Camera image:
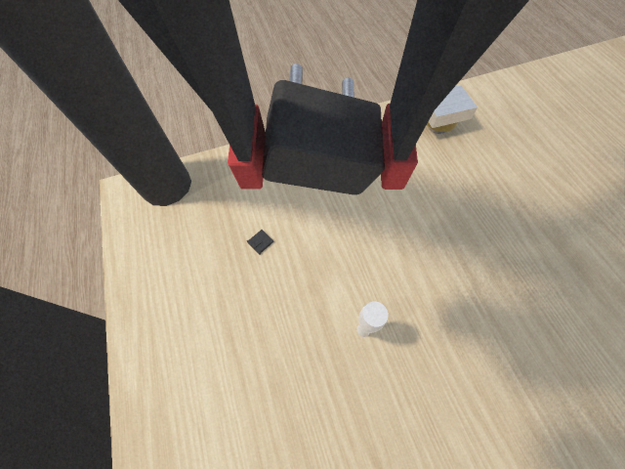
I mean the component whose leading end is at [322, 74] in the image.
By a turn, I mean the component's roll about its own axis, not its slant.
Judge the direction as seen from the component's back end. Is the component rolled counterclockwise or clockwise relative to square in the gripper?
clockwise

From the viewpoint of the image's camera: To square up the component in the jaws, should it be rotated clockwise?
no
